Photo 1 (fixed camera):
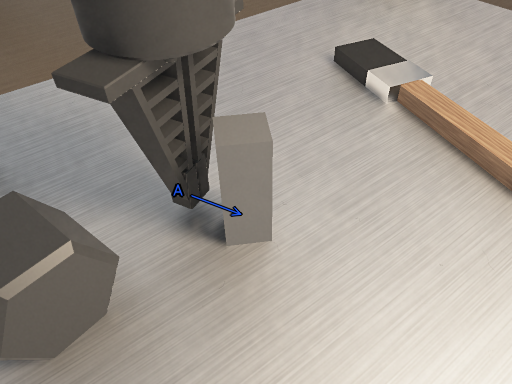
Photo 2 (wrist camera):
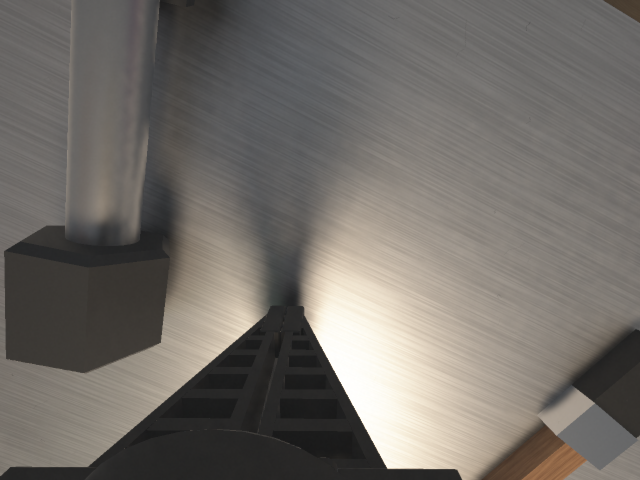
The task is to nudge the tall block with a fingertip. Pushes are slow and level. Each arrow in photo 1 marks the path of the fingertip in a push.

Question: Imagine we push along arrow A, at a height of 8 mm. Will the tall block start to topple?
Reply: No
